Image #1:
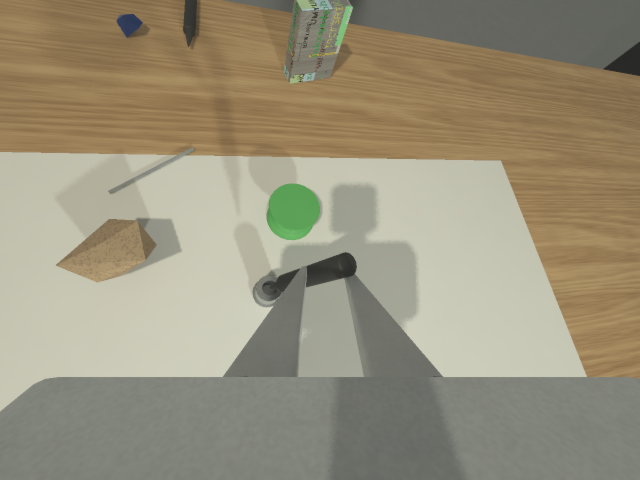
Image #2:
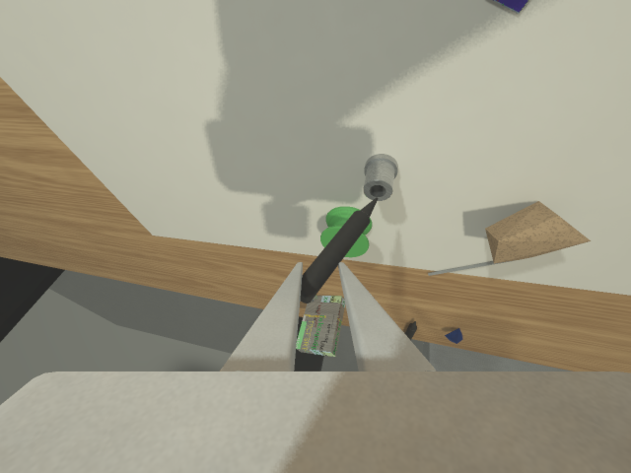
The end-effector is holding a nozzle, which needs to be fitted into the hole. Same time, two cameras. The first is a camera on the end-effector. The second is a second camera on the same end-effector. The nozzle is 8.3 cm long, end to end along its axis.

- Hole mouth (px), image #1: (269, 287)
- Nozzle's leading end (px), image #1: (270, 287)
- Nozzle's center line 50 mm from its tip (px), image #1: (310, 275)
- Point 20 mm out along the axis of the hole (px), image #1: (272, 283)
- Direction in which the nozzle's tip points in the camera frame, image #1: [-0.58, 0.28, 0.77]
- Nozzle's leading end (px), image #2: (376, 198)
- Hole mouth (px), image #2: (377, 191)
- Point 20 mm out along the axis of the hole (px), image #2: (374, 213)
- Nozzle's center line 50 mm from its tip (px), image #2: (335, 251)
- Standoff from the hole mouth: 8 mm
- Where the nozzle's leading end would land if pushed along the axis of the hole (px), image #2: (378, 190)
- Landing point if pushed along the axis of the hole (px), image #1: (269, 289)

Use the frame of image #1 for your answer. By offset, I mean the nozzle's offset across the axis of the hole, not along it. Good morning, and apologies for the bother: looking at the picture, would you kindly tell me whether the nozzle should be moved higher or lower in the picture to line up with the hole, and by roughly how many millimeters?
Higher, by 1 mm

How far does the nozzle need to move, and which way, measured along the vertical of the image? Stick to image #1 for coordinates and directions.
1 mm toward the top

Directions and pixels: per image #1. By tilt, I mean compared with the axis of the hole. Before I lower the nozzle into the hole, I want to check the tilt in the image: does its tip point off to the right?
No

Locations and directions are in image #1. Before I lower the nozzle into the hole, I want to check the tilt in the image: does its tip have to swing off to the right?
Yes

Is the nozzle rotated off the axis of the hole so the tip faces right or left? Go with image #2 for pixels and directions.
Right

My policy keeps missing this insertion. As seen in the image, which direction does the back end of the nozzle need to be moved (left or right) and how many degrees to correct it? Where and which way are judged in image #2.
Right, 21.4 degrees
